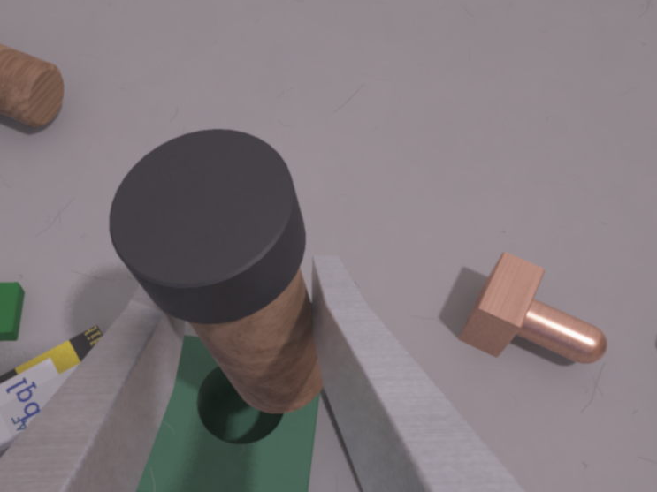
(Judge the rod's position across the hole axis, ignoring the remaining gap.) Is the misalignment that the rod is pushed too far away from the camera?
Yes

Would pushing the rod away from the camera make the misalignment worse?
Yes

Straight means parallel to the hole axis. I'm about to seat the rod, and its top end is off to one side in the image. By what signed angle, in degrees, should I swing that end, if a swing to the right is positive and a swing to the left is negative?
12°

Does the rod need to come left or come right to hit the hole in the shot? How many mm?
Left, 11.2 mm
